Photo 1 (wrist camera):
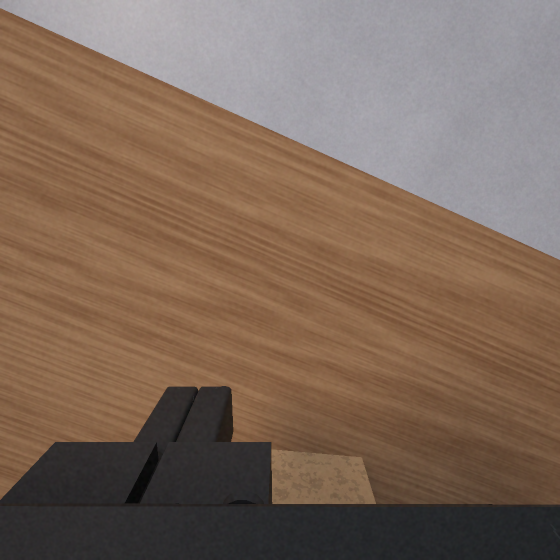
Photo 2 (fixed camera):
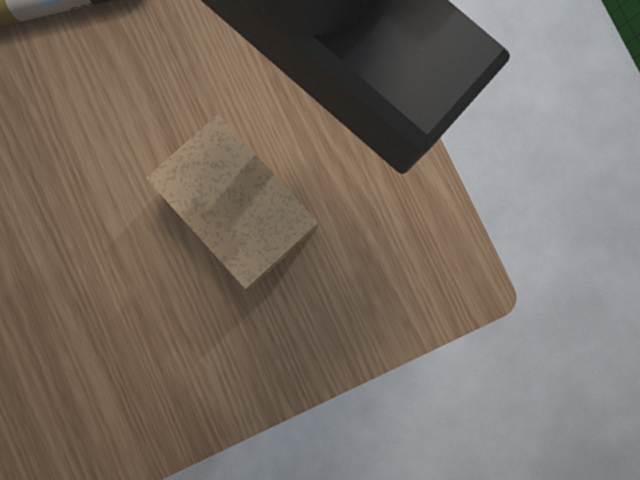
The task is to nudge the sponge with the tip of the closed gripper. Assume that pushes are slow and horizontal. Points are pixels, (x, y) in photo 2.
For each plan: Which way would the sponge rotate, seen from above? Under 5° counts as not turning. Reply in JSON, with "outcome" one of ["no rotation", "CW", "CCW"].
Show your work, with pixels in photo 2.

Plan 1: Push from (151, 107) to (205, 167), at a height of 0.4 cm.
Center of mass: (236, 203)
The line of the push goes through the center of mass.
That leaves almost no lever to turn it.
Answer: {"outcome": "no rotation"}
